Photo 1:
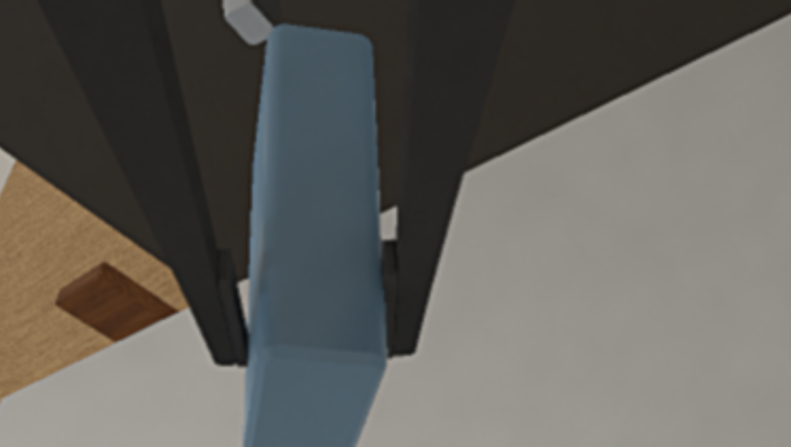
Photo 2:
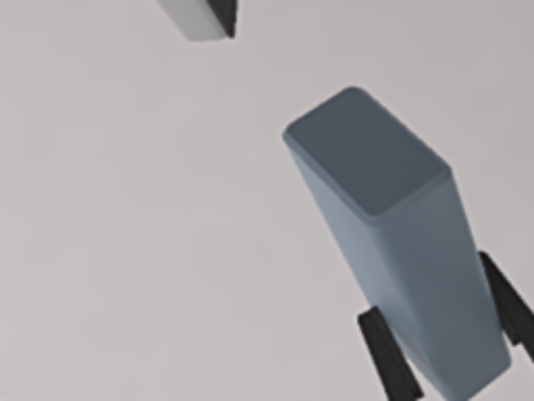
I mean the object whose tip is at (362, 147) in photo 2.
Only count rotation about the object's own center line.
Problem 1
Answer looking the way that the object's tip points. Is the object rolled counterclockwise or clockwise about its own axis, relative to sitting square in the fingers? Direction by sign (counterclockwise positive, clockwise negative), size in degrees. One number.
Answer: -11

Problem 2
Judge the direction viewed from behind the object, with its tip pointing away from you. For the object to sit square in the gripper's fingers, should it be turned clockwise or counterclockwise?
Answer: counterclockwise

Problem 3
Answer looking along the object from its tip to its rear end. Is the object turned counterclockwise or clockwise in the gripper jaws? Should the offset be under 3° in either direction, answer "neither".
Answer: counterclockwise
